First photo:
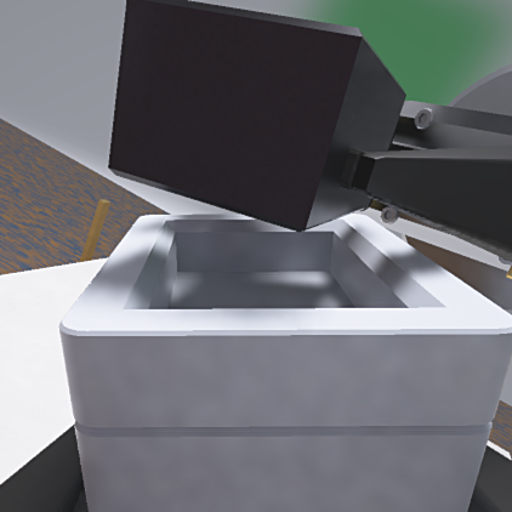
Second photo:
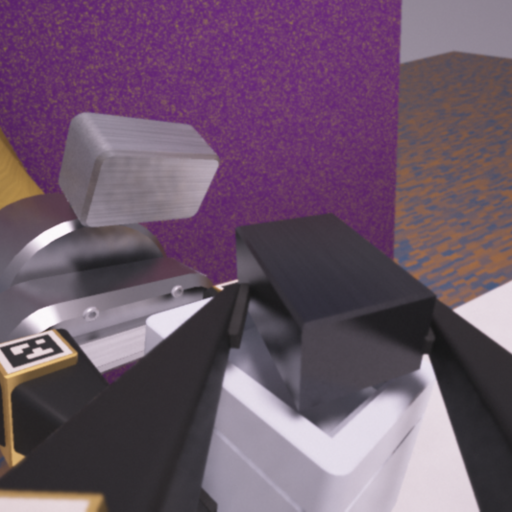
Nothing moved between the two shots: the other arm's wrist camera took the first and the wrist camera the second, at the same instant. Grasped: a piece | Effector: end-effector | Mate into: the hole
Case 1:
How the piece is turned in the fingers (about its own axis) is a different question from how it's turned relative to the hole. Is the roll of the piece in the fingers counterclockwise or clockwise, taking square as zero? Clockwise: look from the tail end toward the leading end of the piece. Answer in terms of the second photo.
counterclockwise
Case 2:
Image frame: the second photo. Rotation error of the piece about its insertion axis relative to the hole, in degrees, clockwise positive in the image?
+26
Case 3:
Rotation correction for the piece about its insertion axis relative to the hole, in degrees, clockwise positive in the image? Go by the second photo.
-26
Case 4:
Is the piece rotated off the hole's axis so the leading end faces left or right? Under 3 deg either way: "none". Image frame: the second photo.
right
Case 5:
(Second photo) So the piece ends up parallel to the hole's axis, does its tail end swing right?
yes
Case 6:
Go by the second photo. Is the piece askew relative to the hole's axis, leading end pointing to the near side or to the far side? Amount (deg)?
11 deg to the far side
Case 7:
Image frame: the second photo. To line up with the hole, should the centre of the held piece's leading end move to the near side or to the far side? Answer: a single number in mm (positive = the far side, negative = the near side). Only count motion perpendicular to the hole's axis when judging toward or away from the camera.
2.6
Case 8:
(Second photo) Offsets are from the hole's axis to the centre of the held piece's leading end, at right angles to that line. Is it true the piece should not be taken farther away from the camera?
No
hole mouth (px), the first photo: (264, 250)
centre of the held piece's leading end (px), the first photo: (259, 195)
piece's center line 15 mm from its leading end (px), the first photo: (285, 90)
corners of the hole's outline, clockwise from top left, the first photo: (175, 221), (334, 220), (421, 301), (143, 303)
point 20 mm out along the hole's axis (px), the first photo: (270, 105)
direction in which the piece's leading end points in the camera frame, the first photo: [-0.21, 0.88, 0.43]
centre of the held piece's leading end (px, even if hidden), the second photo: (317, 327)
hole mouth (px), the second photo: (292, 343)
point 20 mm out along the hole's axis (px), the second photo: (306, 270)
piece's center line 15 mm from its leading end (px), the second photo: (320, 274)
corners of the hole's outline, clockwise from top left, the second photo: (187, 322), (270, 294), (399, 364), (329, 426)
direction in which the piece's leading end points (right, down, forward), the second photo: [-0.03, 0.90, 0.44]
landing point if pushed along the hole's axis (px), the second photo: (311, 353)
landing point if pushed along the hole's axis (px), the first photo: (258, 241)
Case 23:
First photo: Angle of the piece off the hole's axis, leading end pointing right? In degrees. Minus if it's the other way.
-13
